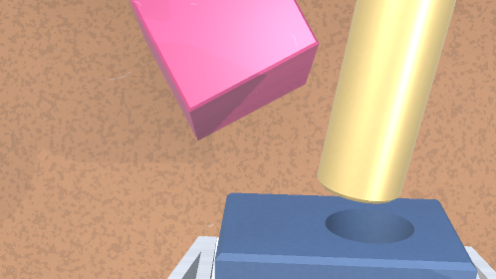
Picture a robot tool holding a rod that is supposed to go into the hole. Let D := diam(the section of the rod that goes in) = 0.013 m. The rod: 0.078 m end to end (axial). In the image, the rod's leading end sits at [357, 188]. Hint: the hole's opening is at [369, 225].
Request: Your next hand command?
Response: Swing the rod's rear end 8° left, pivoting on its tip. Shift the rod 0.24 cm right and 0.40 cm away from the camera. Then push it straight in.
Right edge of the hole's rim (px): [414, 229]
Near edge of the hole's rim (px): [367, 243]
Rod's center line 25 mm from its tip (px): [400, 21]
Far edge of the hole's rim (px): [370, 209]
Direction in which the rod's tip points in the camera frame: [-0.14, 0.88, 0.46]
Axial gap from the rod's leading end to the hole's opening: 0.76 cm
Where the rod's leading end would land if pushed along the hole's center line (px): [353, 233]
